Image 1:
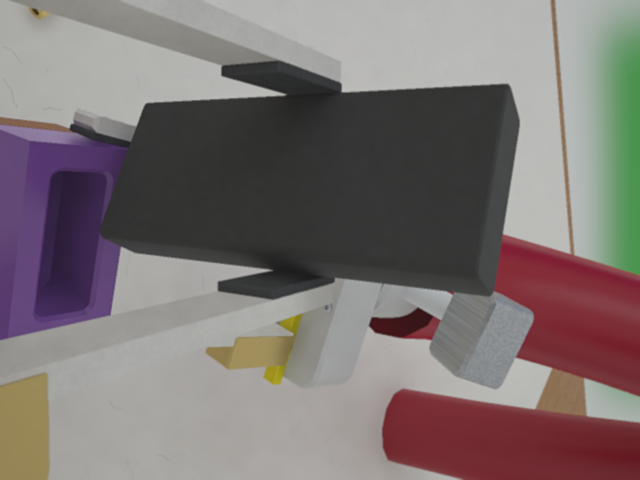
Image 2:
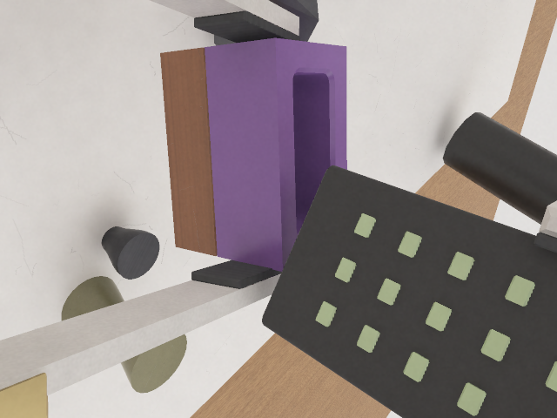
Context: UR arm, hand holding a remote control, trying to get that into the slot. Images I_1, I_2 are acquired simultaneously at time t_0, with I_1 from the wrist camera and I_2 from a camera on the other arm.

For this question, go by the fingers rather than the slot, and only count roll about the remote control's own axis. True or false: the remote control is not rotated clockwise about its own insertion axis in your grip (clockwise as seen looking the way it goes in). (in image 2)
False
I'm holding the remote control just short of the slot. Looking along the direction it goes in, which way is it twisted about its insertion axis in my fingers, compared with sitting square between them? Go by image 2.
Clockwise
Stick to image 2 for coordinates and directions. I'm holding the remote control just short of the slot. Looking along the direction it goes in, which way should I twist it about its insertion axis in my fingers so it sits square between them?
Counterclockwise
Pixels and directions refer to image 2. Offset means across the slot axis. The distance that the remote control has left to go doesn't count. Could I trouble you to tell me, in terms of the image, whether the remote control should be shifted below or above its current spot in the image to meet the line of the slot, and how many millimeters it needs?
Above, 26.9 mm
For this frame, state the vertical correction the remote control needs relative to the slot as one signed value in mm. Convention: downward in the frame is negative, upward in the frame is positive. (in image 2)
+26.9 mm
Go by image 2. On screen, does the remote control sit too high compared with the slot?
No
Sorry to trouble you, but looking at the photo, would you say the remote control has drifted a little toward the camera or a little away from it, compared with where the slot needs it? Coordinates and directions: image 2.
toward
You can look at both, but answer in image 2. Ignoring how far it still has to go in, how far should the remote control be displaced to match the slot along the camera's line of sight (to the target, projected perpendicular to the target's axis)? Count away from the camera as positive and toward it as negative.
+9.0 mm
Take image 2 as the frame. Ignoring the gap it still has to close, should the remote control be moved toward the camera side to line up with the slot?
No
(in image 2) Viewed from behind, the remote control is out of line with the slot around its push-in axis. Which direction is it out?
Clockwise
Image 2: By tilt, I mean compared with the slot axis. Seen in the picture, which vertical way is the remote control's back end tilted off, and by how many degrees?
Down, 13°
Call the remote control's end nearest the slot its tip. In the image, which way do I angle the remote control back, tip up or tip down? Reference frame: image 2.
Tip down
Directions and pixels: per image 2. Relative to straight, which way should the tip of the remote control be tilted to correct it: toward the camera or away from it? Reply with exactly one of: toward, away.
toward
